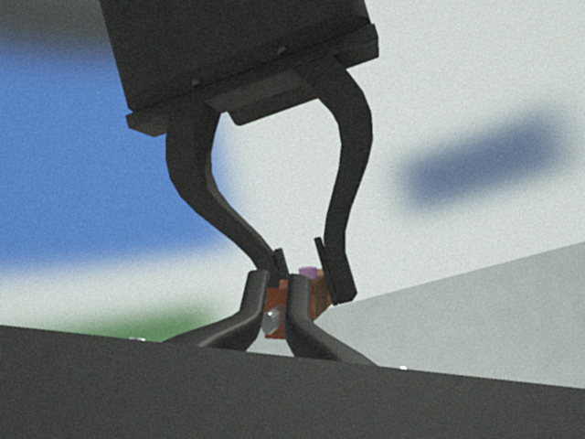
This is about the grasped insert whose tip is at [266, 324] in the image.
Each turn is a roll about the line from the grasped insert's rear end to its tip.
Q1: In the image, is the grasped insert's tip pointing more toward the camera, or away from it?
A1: toward

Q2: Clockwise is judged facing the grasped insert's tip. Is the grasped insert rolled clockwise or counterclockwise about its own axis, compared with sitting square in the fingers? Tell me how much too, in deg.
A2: clockwise, 15°

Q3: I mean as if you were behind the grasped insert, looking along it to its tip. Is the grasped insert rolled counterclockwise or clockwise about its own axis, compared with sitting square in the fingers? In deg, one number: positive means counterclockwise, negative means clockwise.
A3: 15

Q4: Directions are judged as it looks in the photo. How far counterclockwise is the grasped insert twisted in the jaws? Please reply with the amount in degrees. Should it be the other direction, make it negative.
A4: -15
